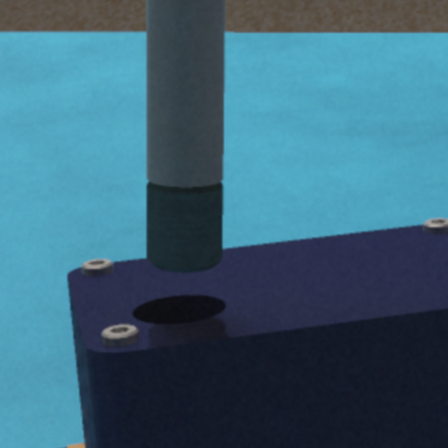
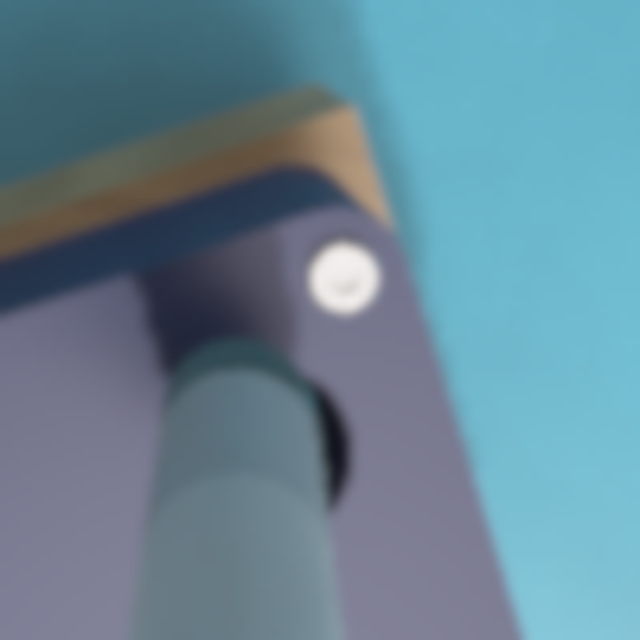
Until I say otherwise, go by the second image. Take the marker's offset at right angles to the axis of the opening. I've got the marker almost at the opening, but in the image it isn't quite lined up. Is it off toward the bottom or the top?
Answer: top
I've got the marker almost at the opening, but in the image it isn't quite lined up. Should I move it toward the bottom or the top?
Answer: bottom
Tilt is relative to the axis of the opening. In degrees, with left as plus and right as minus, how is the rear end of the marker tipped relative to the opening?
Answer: +5°
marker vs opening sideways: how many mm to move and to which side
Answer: 3 mm, right
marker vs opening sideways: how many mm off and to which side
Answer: 3 mm, left
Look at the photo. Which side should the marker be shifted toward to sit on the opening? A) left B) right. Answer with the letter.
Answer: B
